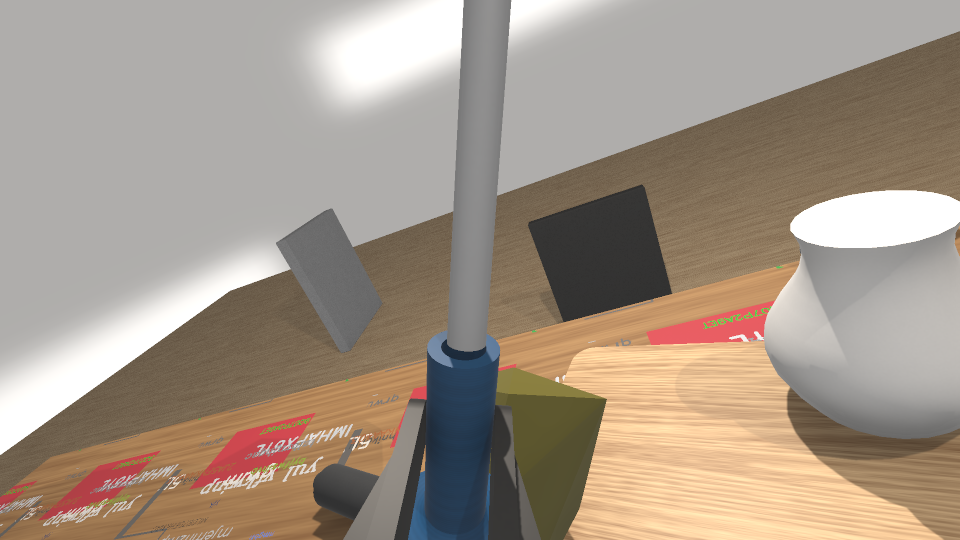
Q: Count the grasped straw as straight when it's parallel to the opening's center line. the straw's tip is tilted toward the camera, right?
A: yes
